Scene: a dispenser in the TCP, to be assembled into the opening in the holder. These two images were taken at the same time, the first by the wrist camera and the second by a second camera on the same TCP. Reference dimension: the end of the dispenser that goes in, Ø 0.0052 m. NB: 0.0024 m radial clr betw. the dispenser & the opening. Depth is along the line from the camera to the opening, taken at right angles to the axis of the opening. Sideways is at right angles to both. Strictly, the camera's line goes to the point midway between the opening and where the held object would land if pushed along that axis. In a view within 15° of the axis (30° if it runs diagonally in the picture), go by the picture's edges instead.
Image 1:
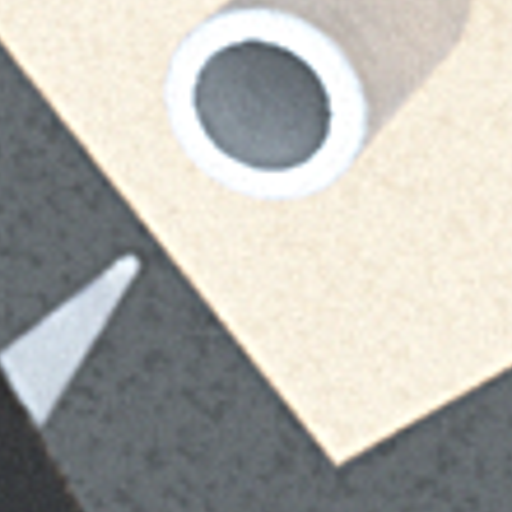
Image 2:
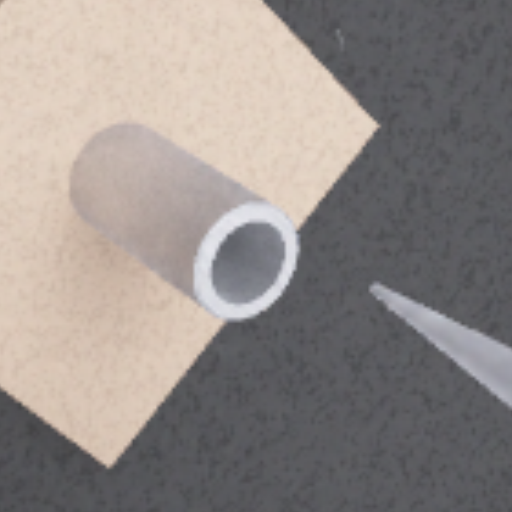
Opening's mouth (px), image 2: (248, 262)
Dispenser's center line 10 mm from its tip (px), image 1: (78, 321)
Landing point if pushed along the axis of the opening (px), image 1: (229, 165)
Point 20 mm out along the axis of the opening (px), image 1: (167, 197)
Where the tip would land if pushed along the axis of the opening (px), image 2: (264, 219)
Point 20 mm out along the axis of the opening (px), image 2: (352, 332)
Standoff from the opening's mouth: 20.8 mm
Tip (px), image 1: (129, 264)
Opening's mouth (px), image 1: (261, 106)
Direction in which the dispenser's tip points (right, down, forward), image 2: [-0.57, -0.21, 0.79]
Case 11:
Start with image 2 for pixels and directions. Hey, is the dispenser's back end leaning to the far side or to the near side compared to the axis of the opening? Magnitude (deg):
Near side, 1°
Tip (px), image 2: (374, 288)
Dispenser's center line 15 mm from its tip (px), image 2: (463, 345)
